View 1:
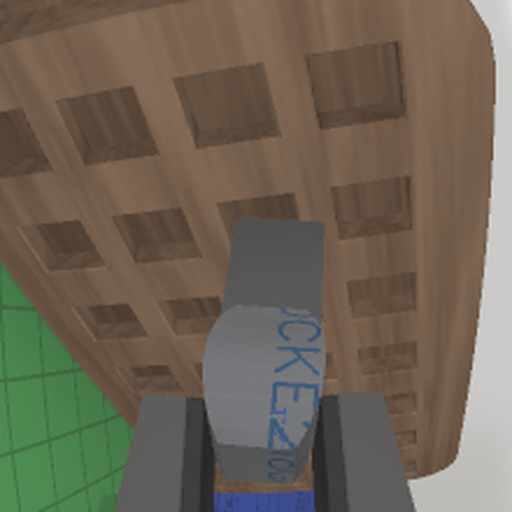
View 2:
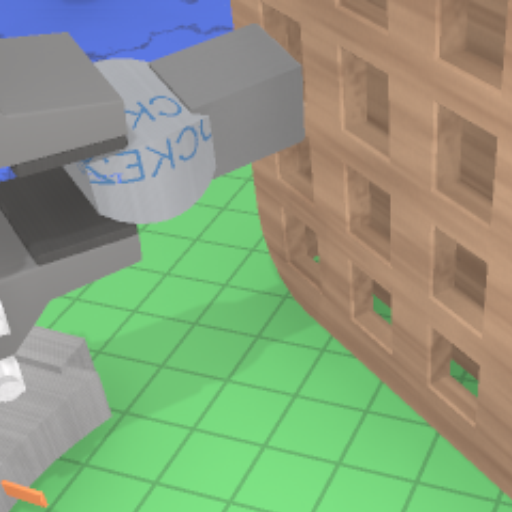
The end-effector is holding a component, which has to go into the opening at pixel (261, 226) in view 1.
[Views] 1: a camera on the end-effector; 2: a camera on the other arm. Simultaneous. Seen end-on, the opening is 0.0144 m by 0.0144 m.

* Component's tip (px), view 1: [280, 246]
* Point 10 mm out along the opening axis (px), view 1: [260, 266]
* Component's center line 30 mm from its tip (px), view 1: [263, 408]
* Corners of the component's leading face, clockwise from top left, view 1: [239, 216], [322, 221], [317, 273], [242, 269]
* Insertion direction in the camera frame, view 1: [0.03, -0.61, 0.79]
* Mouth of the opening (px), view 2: [363, 104]
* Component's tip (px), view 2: [282, 81]
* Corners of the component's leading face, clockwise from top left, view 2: [258, 24], [302, 66], [304, 136], [264, 95]
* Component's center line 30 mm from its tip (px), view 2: [122, 145]
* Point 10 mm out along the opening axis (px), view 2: [314, 121]
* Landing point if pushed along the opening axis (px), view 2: [340, 63]
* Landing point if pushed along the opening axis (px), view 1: [280, 198]
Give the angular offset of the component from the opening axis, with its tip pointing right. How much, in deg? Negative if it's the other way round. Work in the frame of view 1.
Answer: 4
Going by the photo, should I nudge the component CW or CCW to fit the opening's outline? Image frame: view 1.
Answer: Nudge it 11° CCW.
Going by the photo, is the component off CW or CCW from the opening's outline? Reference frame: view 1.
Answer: It's off 11° CW.
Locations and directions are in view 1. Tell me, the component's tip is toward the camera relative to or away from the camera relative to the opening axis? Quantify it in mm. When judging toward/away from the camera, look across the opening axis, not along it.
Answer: Toward, 7.6 mm
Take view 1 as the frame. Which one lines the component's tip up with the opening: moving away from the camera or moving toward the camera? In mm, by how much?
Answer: Away, 7.6 mm
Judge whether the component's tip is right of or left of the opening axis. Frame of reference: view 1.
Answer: Right
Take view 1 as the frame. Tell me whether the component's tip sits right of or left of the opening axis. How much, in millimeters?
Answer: Right, 3.4 mm
